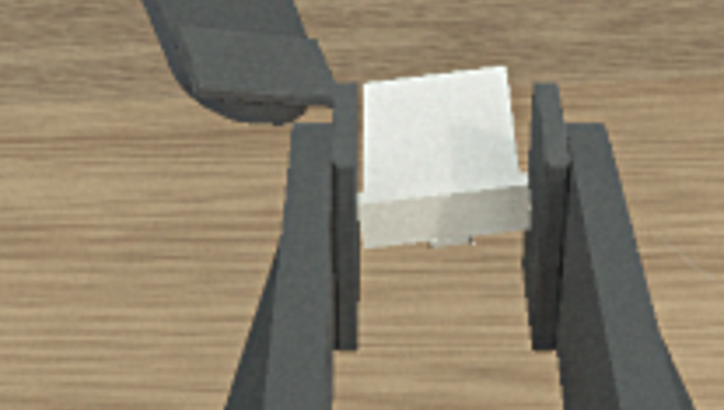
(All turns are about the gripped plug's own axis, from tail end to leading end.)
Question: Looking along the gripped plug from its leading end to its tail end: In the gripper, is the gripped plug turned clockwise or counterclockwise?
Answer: Clockwise
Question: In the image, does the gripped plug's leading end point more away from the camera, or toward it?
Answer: Away
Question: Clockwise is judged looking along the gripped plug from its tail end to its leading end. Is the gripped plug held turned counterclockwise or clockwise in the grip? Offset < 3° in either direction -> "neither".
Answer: Counterclockwise
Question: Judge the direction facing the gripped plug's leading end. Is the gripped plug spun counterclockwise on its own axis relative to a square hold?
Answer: No
